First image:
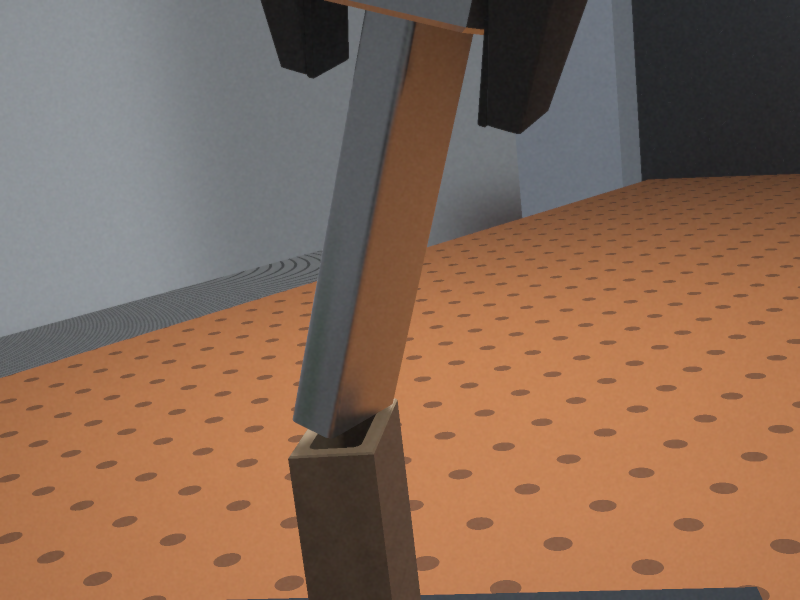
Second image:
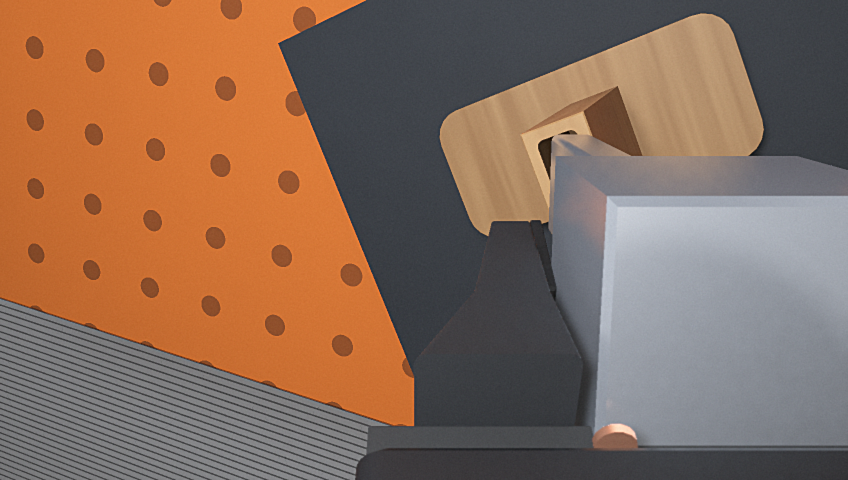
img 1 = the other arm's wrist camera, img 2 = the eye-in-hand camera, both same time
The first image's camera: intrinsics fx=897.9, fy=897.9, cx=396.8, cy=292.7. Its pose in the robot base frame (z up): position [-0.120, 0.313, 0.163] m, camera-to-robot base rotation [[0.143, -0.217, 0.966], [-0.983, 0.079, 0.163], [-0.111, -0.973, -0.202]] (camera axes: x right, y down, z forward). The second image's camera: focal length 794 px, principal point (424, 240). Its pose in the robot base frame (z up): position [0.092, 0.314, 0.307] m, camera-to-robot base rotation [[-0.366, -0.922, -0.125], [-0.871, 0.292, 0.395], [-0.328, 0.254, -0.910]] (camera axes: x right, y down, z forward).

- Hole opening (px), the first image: (346, 425)
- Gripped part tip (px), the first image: (344, 410)
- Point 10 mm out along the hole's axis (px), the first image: (341, 382)
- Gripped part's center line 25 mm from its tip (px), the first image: (365, 307)
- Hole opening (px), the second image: (572, 182)
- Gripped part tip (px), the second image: (570, 184)
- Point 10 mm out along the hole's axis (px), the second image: (566, 189)
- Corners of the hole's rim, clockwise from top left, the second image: (535, 142), (575, 127), (609, 222), (569, 234)
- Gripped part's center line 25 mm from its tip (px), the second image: (589, 201)
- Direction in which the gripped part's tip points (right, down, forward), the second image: [0.00, -0.23, 0.97]
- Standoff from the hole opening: 3.5 mm
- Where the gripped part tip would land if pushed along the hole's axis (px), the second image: (572, 182)
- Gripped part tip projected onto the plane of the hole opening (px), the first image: (346, 425)
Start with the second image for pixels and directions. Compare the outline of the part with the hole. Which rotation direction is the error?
Clockwise
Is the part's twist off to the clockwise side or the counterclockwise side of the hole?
clockwise
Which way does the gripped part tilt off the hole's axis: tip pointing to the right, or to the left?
Left
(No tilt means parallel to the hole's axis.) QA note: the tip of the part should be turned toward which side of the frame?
Right
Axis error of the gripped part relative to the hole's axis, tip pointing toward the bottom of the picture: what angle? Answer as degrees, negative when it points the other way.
2.3
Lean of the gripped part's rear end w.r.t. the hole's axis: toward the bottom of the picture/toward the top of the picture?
Up
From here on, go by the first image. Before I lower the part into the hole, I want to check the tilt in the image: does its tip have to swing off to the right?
Yes
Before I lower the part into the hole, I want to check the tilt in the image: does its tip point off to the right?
No
